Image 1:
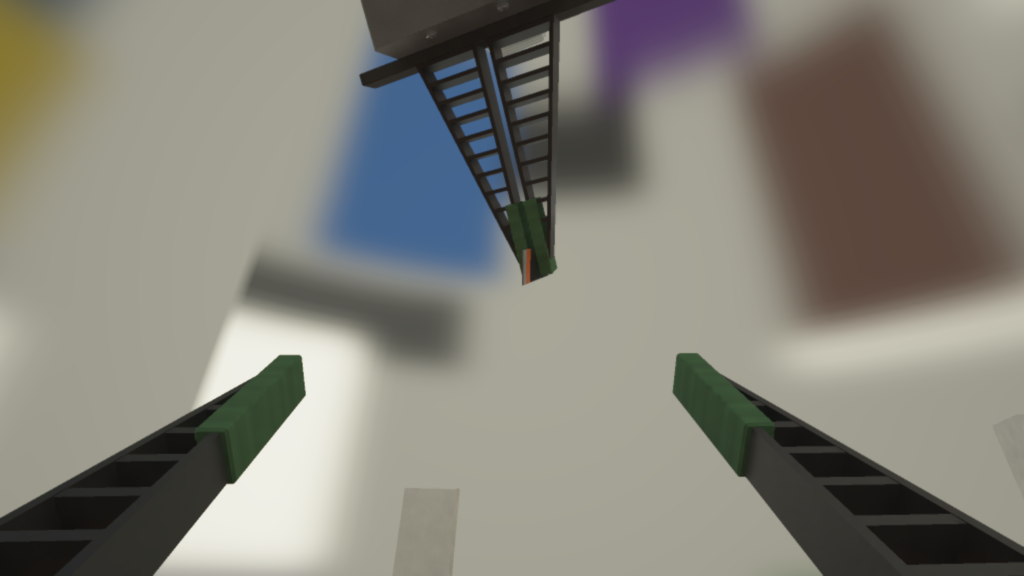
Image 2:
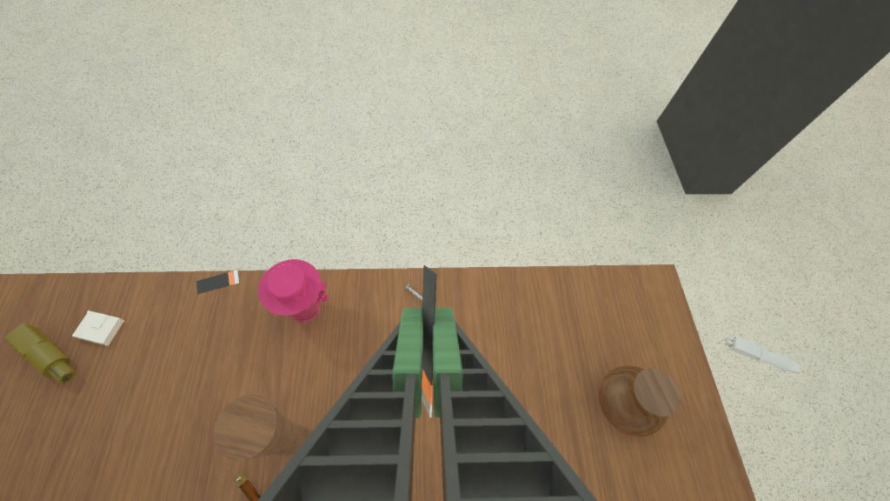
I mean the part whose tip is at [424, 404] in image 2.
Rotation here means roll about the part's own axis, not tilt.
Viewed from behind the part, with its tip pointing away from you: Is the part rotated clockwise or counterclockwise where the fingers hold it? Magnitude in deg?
12° counterclockwise
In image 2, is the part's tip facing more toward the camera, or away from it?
Away
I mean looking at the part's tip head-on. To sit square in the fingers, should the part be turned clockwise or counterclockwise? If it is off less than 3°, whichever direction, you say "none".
Counterclockwise
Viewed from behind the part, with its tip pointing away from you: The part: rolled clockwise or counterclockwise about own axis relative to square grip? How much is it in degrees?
12° counterclockwise
